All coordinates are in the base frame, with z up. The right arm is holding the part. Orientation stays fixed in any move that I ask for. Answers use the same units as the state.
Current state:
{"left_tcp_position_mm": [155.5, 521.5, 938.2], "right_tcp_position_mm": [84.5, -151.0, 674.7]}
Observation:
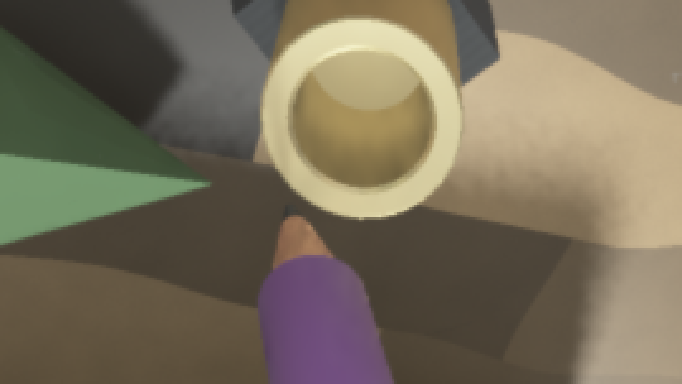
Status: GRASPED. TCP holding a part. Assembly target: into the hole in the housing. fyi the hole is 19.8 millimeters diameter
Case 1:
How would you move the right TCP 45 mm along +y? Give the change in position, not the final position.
[0.0, 45.0, 0.0]
